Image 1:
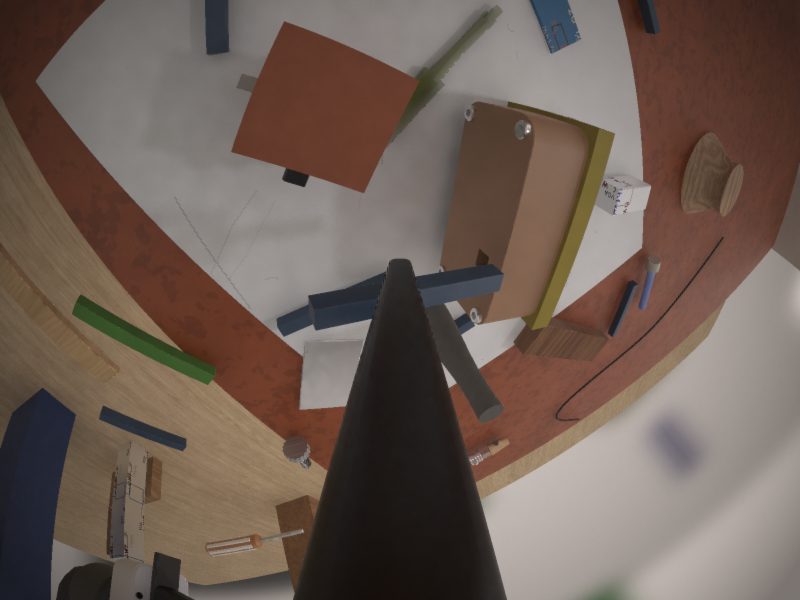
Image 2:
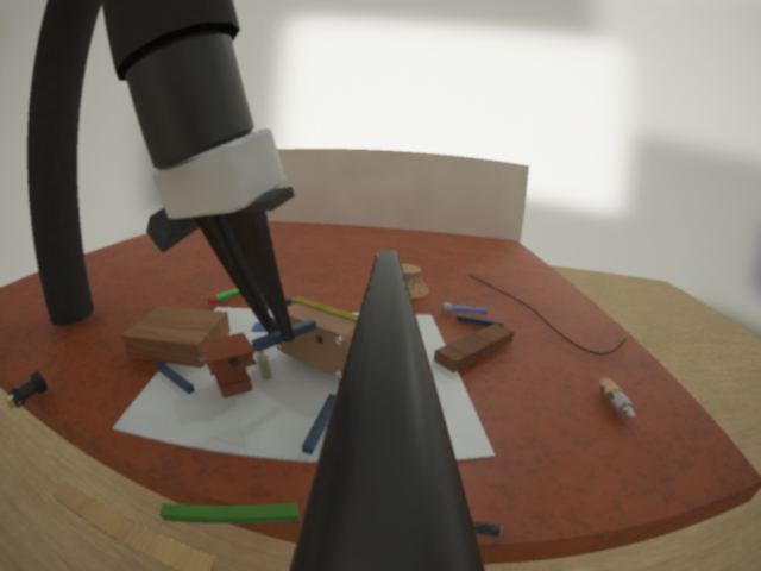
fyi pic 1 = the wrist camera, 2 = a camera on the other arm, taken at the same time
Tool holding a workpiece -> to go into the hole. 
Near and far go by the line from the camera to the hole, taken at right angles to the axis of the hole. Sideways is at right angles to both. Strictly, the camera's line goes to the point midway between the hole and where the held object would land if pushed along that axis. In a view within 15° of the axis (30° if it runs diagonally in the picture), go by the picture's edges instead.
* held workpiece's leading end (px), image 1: [495, 277]
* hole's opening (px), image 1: [482, 261]
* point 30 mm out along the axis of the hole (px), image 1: [410, 267]
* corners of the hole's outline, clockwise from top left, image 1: [479, 248], [489, 257], [484, 274], [475, 264]
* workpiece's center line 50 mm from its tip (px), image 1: [357, 304]
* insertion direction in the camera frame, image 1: [0.94, -0.12, 0.33]
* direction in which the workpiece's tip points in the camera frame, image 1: [0.90, -0.18, 0.39]
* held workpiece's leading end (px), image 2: [312, 324]
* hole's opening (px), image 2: [319, 339]
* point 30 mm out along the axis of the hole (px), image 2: [295, 353]
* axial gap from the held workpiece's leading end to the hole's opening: 0.0045 m
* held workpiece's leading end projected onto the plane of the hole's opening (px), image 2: [316, 322]
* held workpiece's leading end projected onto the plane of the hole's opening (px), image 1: [505, 276]
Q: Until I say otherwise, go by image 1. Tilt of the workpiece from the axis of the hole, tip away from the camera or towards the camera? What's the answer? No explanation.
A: away
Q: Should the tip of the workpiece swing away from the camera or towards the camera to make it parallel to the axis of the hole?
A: towards
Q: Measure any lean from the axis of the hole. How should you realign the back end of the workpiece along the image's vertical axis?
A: Tilt it up
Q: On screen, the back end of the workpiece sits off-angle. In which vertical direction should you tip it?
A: Up
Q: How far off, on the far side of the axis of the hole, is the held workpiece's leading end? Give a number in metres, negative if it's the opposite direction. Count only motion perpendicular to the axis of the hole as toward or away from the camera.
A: -0.0144
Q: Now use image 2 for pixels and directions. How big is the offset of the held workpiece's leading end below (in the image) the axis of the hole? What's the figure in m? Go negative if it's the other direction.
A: -0.0141
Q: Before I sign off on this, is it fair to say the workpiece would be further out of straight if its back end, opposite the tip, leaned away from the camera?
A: No
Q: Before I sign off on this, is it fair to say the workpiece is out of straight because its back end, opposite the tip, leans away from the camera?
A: No
